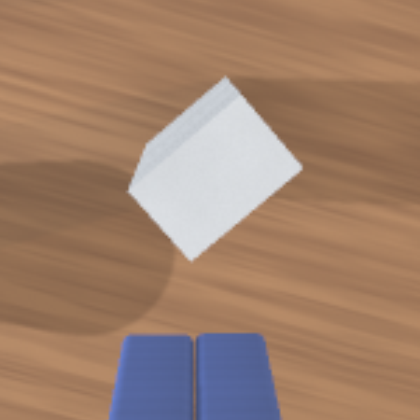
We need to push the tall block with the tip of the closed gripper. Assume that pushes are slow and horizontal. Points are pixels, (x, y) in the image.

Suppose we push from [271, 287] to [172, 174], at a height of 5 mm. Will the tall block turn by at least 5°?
Yes.
